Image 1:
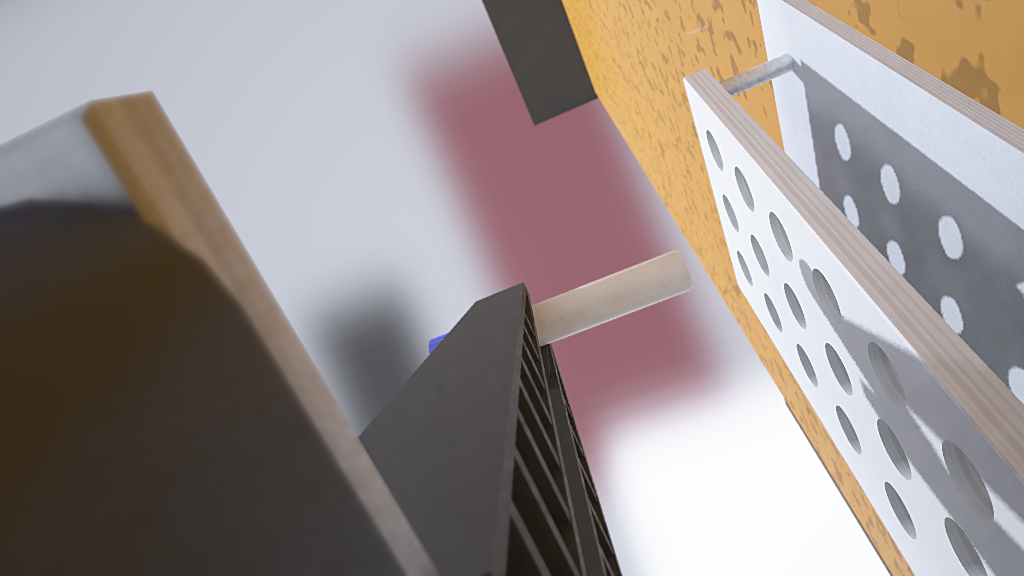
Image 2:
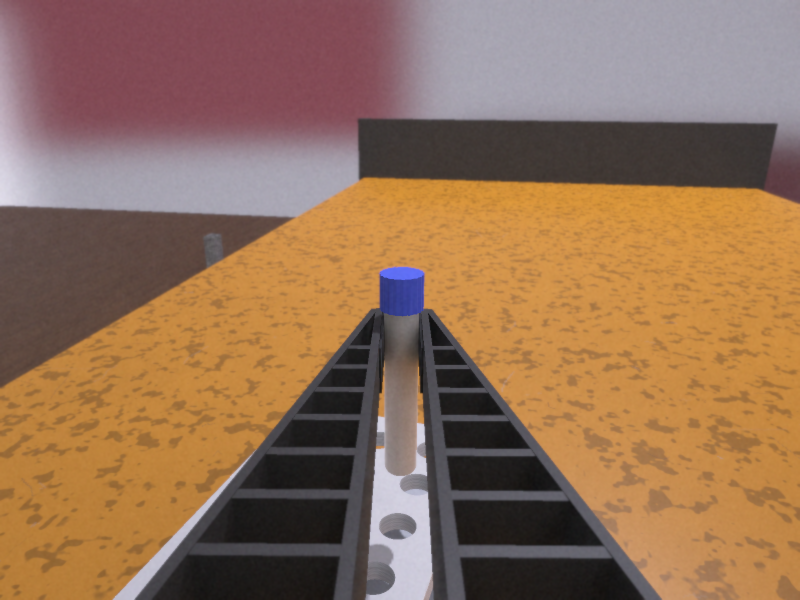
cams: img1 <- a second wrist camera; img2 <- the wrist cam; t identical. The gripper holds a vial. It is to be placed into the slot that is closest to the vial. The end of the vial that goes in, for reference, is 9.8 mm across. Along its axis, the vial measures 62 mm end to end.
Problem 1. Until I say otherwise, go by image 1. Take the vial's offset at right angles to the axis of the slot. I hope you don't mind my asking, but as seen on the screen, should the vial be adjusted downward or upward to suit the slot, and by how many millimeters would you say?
Downward, 0.9 mm
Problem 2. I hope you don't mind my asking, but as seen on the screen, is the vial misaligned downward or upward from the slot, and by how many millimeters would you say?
Upward, 0.9 mm
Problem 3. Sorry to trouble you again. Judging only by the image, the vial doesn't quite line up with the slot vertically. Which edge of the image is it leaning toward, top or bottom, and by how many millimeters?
Top, 0.9 mm
